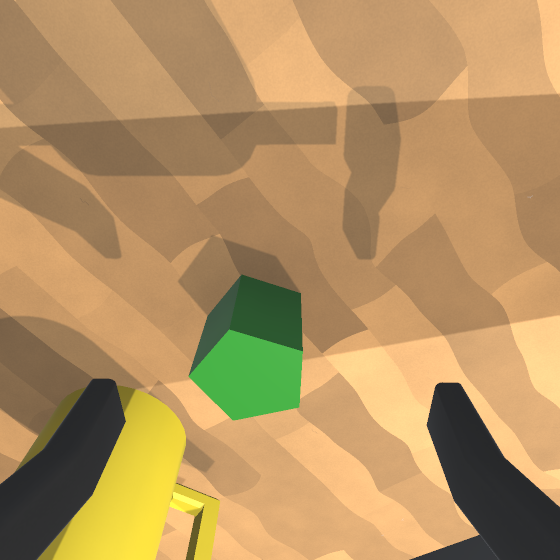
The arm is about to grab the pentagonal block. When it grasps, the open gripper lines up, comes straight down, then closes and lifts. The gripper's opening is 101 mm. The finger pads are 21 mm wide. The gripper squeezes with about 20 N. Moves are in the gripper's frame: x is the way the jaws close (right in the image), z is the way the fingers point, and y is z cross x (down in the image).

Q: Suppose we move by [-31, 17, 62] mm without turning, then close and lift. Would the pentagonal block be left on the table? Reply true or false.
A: false

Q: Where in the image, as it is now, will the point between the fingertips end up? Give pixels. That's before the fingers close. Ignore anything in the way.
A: [214, 334]

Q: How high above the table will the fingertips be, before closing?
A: 6 mm
